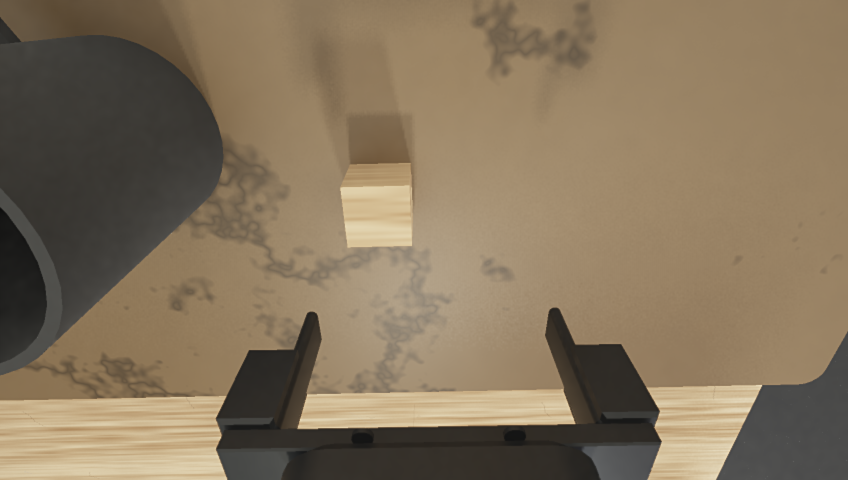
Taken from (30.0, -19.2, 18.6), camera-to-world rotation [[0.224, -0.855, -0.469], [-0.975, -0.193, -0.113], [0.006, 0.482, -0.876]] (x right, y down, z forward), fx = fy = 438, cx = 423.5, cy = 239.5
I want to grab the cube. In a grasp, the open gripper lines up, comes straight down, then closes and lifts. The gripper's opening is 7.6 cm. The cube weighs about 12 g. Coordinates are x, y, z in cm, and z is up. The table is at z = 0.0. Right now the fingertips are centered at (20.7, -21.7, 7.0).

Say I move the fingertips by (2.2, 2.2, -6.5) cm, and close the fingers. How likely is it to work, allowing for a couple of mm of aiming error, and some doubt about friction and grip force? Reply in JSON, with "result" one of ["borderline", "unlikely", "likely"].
{"result": "likely"}

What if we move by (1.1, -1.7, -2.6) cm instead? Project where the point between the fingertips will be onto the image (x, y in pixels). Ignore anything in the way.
(480, 265)

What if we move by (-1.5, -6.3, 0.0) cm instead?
(590, 383)

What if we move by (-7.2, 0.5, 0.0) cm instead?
(381, 455)
